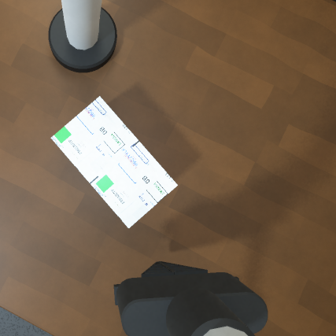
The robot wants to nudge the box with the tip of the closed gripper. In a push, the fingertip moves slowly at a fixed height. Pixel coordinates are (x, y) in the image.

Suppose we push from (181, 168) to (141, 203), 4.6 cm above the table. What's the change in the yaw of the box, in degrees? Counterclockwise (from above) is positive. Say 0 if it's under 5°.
-35
